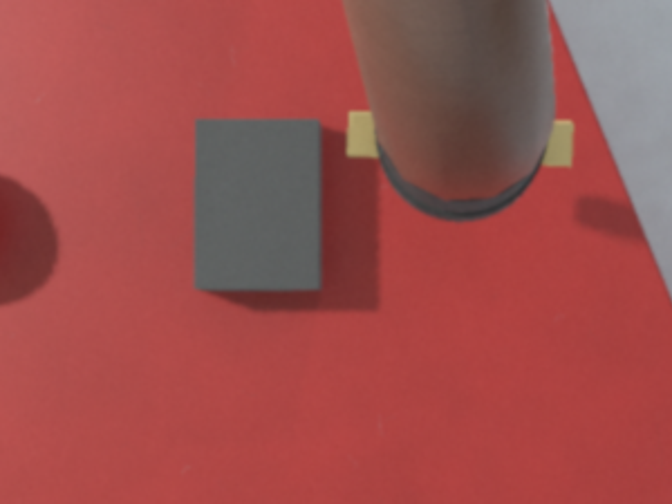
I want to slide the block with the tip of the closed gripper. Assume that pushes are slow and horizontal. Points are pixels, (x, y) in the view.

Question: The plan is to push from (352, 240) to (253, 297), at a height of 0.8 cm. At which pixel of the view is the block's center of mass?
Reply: (258, 205)

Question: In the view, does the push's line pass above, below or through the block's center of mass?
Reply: Below it

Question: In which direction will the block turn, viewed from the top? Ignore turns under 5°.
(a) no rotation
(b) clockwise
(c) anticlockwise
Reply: b
